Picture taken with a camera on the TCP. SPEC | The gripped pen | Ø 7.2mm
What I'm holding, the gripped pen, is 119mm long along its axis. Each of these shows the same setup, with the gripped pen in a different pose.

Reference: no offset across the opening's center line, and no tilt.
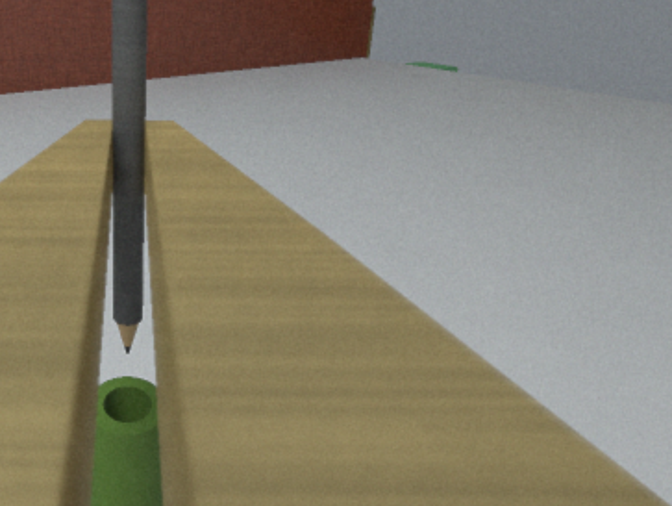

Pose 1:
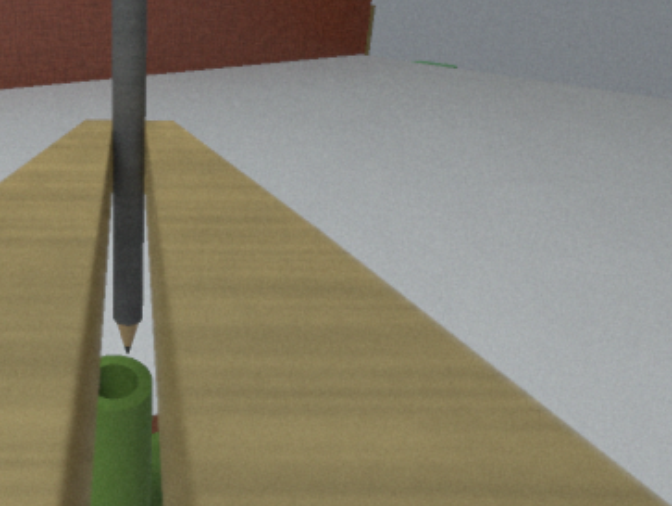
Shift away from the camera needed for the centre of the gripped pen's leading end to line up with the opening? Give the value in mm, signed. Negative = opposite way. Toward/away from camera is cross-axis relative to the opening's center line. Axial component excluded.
0.2
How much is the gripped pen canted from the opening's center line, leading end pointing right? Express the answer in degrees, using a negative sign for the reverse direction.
0
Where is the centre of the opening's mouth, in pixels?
[113, 380]
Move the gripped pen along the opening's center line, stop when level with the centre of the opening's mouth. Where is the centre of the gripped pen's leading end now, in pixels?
[127, 381]

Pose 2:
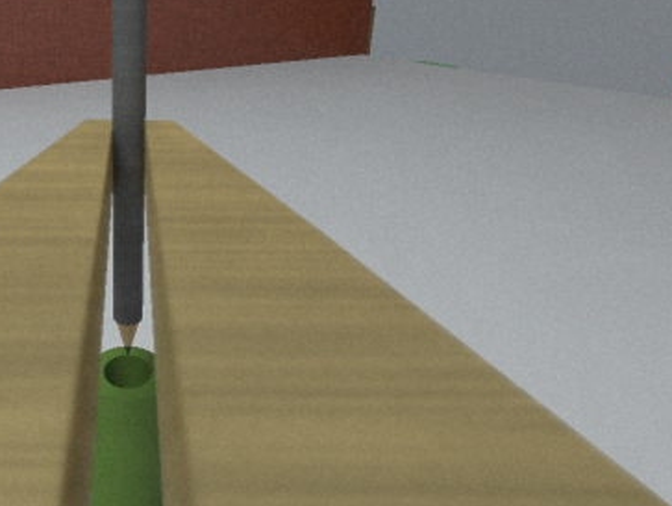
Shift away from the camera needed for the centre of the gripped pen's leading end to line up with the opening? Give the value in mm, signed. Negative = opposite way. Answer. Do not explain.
2.5
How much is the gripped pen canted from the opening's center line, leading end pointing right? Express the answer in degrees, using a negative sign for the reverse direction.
0
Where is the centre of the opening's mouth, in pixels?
[127, 371]
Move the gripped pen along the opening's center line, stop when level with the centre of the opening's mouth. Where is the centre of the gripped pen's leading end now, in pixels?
[127, 378]
